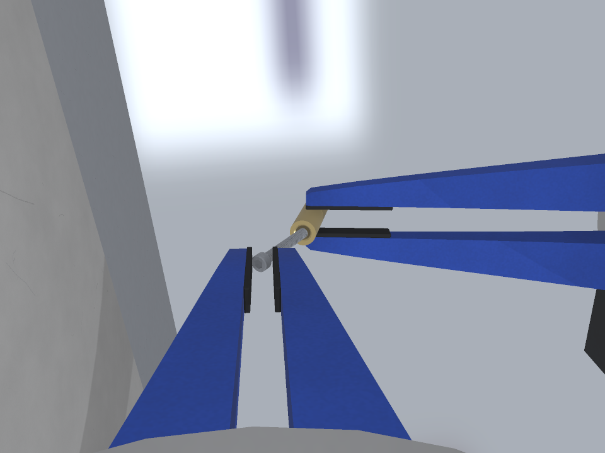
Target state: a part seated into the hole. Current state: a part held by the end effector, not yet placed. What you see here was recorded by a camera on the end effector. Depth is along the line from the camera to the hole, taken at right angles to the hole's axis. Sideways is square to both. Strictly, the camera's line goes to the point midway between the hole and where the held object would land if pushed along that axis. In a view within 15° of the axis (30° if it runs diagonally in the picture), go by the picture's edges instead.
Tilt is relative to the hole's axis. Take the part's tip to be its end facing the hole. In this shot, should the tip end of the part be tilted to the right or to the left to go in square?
It should be tilted to the left.
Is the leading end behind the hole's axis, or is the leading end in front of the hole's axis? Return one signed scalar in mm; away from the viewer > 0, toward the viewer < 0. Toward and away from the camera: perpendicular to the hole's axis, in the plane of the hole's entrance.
-1.8
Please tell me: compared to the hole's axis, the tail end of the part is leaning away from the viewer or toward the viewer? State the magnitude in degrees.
away, 11°
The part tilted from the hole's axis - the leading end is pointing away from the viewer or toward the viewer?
toward
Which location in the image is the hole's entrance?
[302, 233]
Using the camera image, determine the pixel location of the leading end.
[303, 232]
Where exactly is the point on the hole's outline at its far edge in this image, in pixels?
[299, 239]
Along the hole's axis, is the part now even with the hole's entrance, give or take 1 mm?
no
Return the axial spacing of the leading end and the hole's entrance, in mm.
3.8 mm
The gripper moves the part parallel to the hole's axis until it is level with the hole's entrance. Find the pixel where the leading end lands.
[305, 228]
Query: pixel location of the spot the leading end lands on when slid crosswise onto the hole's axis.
[300, 237]
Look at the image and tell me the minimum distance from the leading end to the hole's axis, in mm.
1.8 mm
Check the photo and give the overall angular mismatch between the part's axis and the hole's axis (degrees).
19°
